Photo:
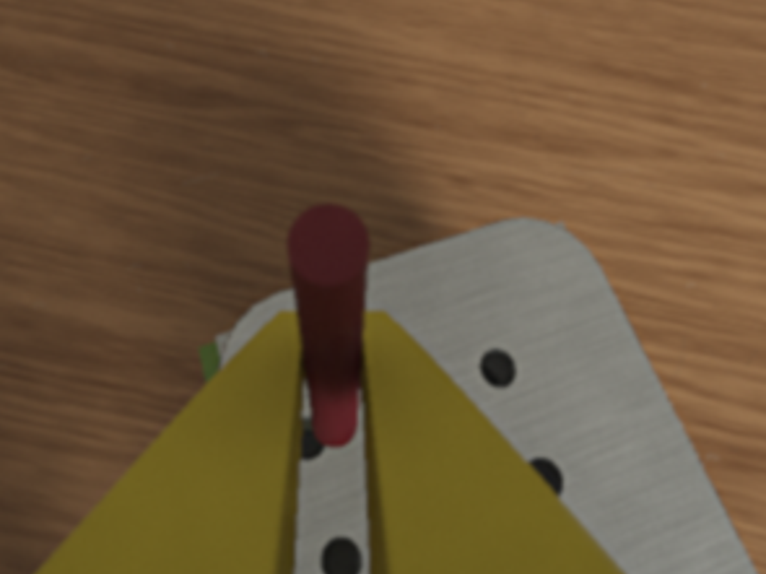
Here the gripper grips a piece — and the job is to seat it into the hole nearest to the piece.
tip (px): [335, 422]
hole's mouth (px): [307, 438]
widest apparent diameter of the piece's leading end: 51 px
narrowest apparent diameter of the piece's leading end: 46 px
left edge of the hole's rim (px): [288, 438]
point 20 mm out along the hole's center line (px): [310, 419]
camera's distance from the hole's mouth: 17.7 cm
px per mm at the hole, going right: 5.5
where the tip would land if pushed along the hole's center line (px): [325, 454]
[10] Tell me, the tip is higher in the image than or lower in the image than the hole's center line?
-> lower
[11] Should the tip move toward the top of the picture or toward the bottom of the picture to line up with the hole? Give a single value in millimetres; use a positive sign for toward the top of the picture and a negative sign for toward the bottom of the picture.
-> 2.6
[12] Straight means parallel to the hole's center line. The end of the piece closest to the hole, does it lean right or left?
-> It leans right.
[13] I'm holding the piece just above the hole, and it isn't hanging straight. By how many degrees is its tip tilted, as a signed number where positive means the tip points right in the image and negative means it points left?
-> 3.2°
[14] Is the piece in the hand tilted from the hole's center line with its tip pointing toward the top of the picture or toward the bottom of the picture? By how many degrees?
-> 1.7° down
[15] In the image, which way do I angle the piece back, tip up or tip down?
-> Tip up
